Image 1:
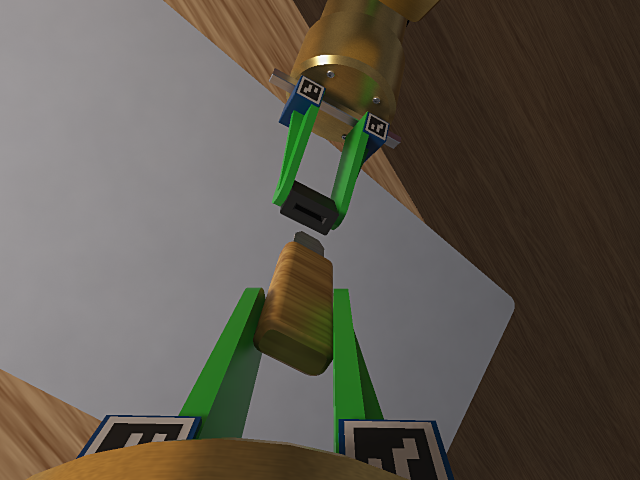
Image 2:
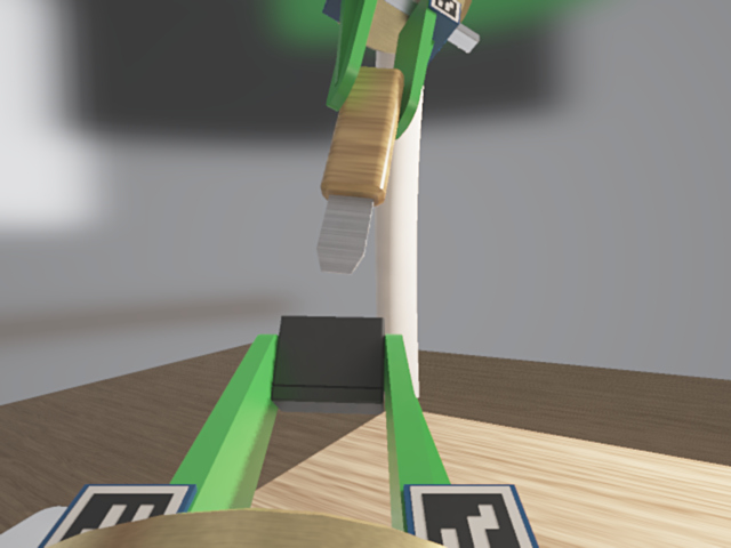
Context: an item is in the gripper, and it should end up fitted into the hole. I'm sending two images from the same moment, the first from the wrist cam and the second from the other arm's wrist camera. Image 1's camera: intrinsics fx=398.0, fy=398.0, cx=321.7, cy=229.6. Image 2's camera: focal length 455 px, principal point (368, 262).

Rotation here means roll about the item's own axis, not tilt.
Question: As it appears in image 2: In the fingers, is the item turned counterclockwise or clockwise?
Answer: counterclockwise
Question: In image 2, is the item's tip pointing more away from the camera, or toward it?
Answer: toward
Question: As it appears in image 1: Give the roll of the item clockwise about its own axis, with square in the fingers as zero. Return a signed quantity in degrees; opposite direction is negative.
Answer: 30
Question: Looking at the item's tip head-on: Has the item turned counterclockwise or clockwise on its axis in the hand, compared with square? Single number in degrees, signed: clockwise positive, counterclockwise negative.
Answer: -30
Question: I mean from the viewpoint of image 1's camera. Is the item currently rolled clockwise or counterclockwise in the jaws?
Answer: clockwise
